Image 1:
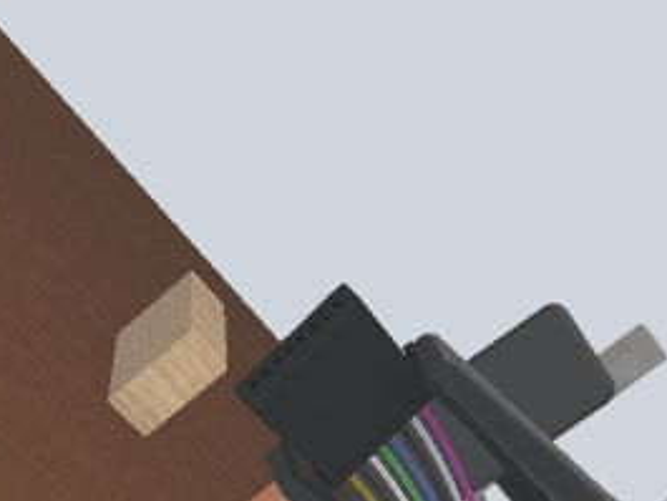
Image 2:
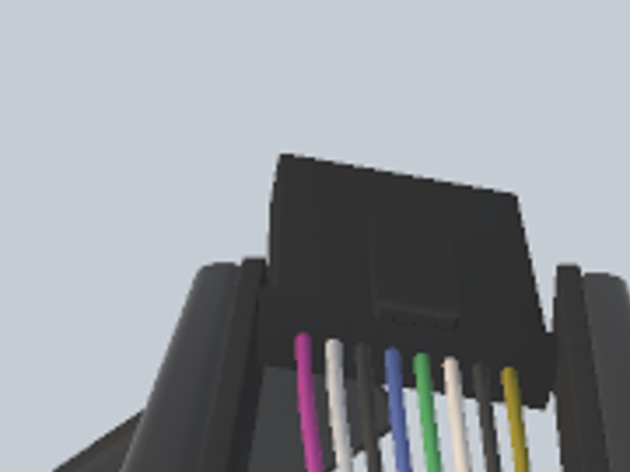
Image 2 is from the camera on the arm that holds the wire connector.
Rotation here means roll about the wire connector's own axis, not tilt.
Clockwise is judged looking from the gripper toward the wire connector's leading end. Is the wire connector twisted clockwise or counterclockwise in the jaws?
Clockwise

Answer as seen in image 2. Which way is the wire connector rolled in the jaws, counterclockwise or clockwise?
Clockwise

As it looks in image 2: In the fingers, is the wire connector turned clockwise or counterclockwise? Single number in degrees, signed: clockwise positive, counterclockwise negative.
11

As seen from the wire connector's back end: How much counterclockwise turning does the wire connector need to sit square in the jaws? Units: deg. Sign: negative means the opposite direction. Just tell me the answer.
11
